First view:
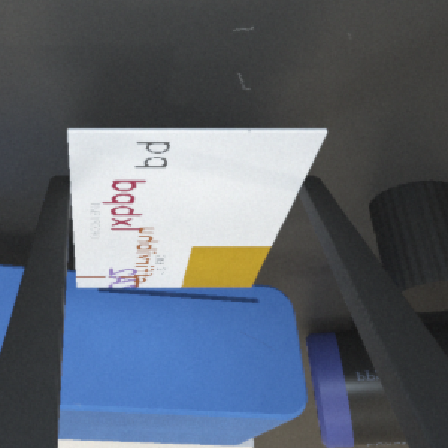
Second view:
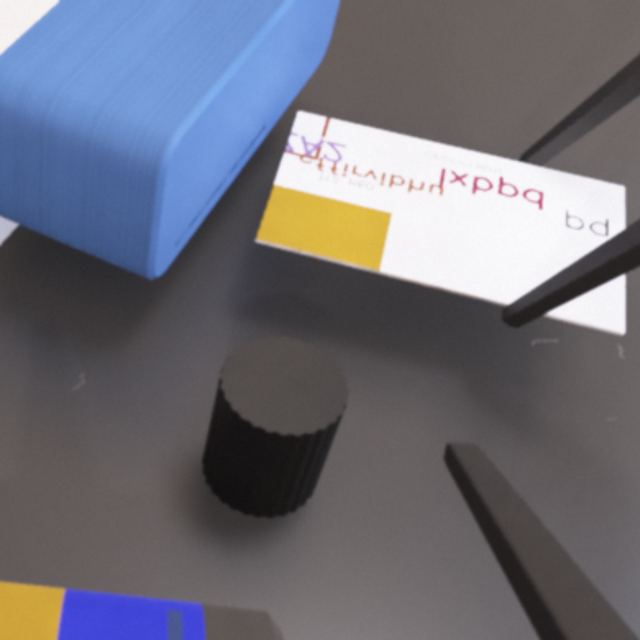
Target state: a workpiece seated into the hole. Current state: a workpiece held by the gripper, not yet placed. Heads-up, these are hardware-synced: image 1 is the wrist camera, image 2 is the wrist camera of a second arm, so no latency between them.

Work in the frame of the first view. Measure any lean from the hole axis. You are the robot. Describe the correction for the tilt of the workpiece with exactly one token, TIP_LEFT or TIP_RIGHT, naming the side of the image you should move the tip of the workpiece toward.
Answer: TIP_LEFT
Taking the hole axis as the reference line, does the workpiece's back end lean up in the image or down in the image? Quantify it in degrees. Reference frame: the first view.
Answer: Up, 1°
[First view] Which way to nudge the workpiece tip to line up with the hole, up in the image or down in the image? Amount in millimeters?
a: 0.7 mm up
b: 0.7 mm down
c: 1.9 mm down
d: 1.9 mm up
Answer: d
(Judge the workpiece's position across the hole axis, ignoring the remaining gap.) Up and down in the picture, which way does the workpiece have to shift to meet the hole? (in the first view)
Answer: Up
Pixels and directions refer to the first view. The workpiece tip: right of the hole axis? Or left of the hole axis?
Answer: Left
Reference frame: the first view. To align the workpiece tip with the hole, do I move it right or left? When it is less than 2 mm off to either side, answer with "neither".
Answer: Right
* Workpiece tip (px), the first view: (163, 286)
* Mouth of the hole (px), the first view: (179, 295)
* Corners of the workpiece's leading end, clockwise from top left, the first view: (81, 284), (246, 284), (246, 287), (81, 287)
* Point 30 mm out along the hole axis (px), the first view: (210, 259)
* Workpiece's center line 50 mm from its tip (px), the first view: (180, 210)
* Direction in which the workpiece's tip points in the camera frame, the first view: [0.00, 0.56, 0.83]
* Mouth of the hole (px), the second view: (222, 182)
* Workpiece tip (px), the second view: (277, 172)
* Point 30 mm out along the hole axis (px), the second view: (332, 223)
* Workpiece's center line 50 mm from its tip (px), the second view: (474, 220)
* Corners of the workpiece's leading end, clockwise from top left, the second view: (297, 114), (296, 116), (256, 238), (256, 235)
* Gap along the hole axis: 11.3 mm
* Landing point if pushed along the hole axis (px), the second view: (238, 157)
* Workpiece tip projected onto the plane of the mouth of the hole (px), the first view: (154, 298)
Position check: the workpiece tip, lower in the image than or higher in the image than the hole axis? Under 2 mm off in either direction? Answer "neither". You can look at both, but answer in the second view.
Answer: Higher
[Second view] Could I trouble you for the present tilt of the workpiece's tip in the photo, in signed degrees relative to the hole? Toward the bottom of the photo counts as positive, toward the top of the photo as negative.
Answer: +7°
